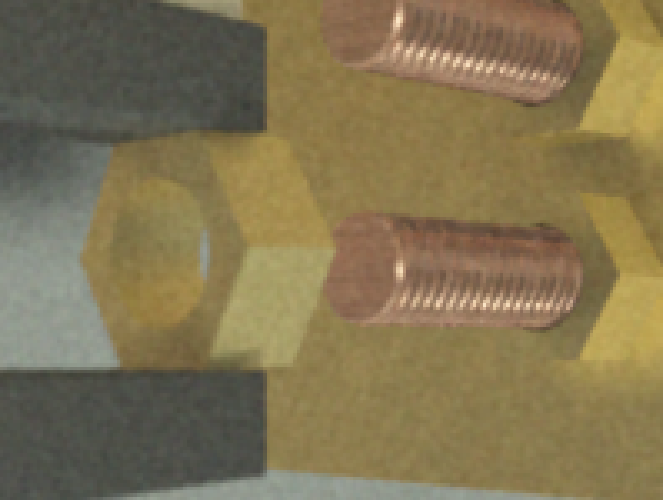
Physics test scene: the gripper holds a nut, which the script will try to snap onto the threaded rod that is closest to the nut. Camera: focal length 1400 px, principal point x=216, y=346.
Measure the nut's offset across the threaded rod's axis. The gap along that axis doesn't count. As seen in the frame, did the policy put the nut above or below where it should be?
Above

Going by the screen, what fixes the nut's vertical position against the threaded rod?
Bring it lower

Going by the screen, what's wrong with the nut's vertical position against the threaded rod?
It's high

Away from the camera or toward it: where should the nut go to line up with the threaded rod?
Away from it
